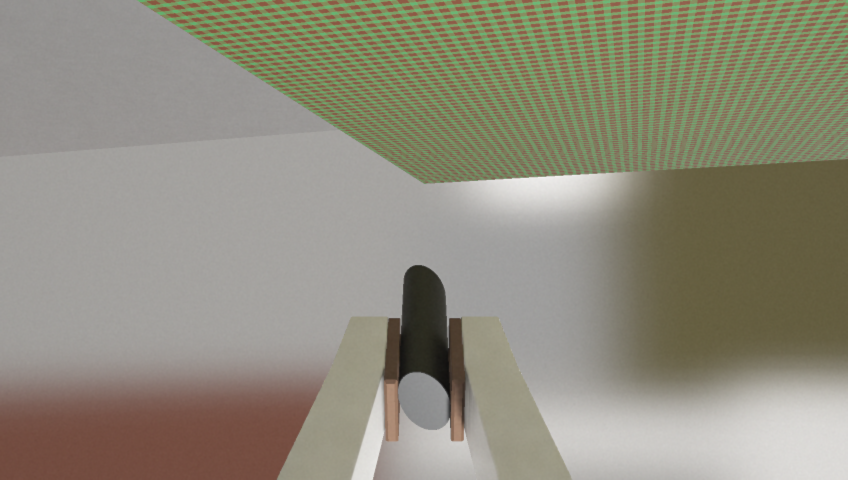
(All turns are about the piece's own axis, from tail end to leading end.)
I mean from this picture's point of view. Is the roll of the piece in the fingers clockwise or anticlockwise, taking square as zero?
Anticlockwise
